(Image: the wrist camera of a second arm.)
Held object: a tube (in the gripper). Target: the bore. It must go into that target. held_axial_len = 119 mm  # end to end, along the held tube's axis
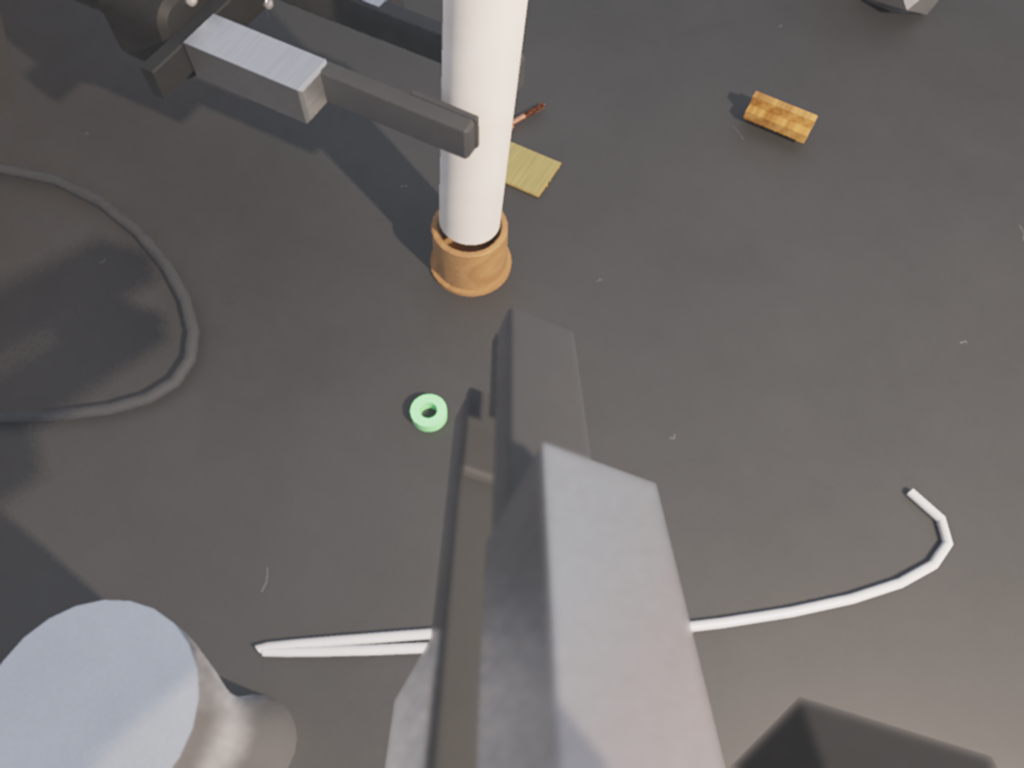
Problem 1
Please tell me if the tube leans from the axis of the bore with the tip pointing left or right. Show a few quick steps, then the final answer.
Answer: Tip at [469, 220]
50 mm back along its center line: [476, 127]
If it were straight, that would be at [466, 127]
The difference has a component of 10.1 px right
At about 2.87 px/mm, that's 10.1 / 2.87 = 3.5 mm
Its top leans asin(3.5 / 50) = 4° that way, so its tip points left
Final answer: Left
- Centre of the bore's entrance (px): [469, 225]
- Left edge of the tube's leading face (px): [439, 219]
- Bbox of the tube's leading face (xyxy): [439, 196, 499, 244]
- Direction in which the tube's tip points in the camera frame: [-0.09, 0.47, 0.88]
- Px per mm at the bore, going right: 2.5
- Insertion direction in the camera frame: [-0.02, 0.46, 0.89]
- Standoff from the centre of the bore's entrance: 3.2 mm
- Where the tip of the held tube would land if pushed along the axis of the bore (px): [469, 225]
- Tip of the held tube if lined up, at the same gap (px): [469, 220]
